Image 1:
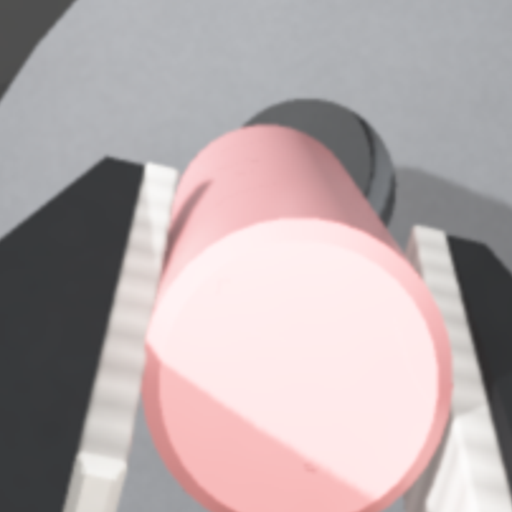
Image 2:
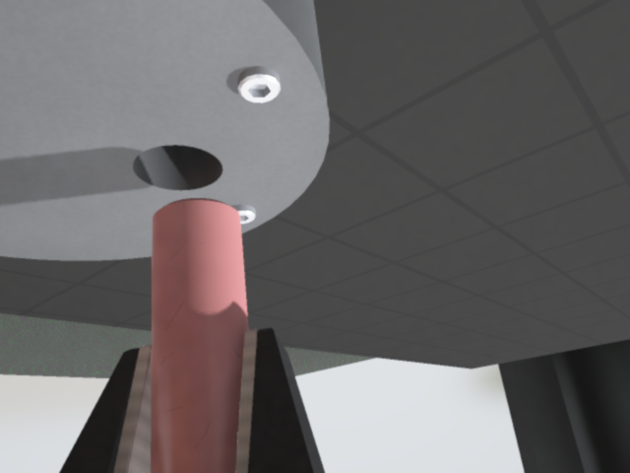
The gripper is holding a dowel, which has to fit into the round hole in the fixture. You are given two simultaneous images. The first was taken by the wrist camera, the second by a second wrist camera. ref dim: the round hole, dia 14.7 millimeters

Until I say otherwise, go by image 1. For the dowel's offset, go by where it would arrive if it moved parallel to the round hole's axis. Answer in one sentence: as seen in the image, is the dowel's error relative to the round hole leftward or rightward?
Its error is leftward.
